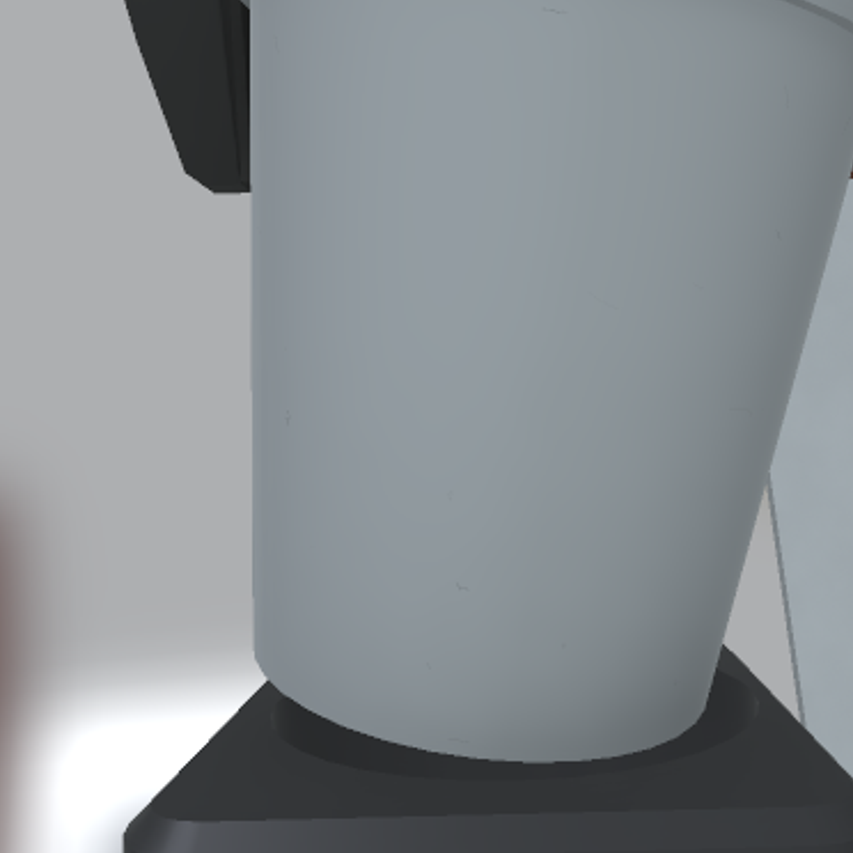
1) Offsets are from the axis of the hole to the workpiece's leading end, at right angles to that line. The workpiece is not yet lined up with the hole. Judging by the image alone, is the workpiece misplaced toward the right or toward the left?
Toward the left

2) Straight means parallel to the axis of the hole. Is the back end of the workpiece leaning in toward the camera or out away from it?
toward

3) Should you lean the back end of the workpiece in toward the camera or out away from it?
away

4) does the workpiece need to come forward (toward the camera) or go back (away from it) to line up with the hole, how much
back, 2.0 mm

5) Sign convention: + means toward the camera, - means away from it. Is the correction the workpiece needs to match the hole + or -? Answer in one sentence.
The correction is -.

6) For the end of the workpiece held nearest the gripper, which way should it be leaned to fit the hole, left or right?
left

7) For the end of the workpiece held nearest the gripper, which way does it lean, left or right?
right
